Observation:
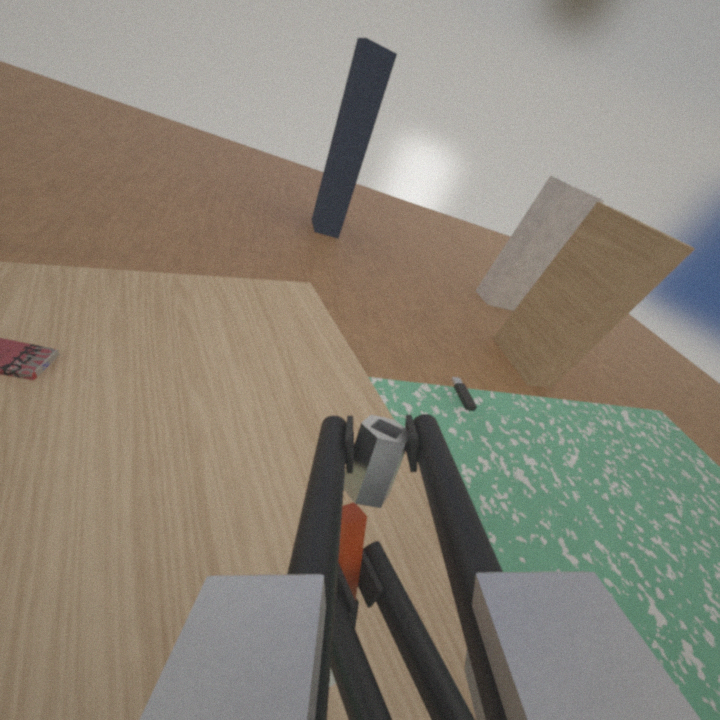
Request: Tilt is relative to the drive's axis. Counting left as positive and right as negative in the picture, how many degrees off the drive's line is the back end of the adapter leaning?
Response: -10.2°

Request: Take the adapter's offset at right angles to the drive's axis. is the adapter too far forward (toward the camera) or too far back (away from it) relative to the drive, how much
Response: too far back, 2 mm

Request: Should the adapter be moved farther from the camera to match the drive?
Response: No

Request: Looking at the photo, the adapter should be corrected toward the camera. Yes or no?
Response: Yes

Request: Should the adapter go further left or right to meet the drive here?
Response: left

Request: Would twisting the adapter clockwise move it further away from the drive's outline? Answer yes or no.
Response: No

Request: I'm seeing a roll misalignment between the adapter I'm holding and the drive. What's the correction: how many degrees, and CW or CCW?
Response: 33.2° CW

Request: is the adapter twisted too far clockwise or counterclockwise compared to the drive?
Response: counterclockwise
